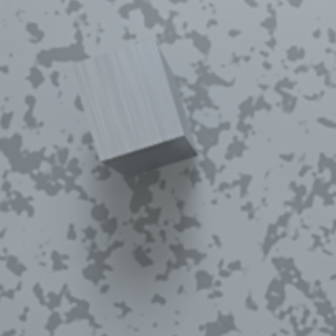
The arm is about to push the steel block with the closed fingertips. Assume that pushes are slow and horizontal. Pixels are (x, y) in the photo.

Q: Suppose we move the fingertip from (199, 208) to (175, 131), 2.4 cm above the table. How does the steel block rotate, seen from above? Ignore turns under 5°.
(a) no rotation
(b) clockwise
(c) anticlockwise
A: c

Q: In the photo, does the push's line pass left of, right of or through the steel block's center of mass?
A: Right of it

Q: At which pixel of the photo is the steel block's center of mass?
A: (139, 113)

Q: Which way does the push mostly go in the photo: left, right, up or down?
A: up
